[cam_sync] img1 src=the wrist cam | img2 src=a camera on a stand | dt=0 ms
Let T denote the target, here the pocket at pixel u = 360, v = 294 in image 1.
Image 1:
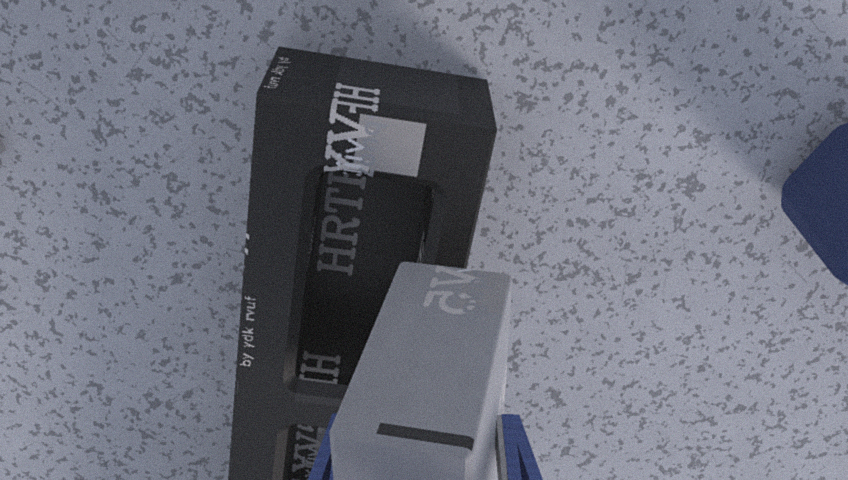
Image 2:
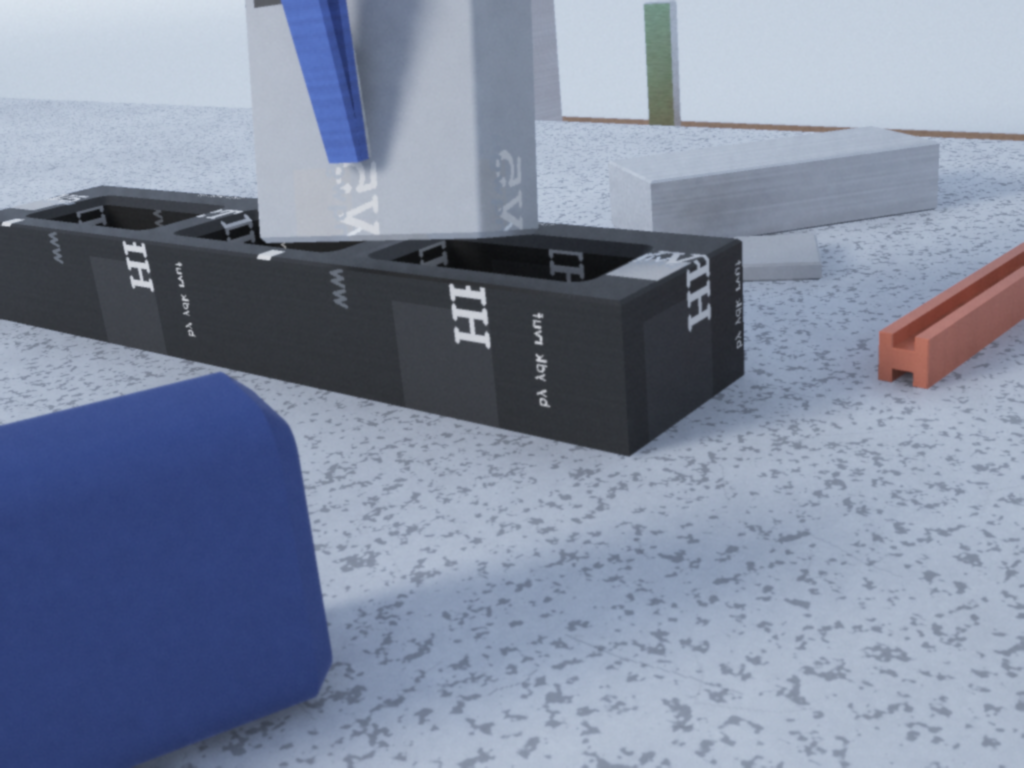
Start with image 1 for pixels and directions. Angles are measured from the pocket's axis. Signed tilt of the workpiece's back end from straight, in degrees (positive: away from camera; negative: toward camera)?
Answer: +4°
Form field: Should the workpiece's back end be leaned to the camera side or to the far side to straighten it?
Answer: The back end should be leaned 4° to the camera side.
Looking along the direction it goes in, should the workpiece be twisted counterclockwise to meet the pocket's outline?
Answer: No.
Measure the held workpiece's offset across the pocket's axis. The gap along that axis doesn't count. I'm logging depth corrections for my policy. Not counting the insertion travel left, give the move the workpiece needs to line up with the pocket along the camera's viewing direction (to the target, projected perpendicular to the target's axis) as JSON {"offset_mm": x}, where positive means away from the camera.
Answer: {"offset_mm": -10.6}
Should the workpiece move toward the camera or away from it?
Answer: toward
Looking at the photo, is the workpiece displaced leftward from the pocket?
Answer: No
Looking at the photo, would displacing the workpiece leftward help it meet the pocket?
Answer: Yes
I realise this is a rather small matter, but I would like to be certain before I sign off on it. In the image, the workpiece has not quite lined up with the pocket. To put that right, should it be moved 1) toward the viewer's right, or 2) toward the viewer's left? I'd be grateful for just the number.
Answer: 2
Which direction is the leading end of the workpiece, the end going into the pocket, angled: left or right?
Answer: right
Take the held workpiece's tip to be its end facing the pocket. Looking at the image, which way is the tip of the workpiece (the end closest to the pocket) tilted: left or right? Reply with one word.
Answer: right
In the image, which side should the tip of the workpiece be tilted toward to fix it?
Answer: Left
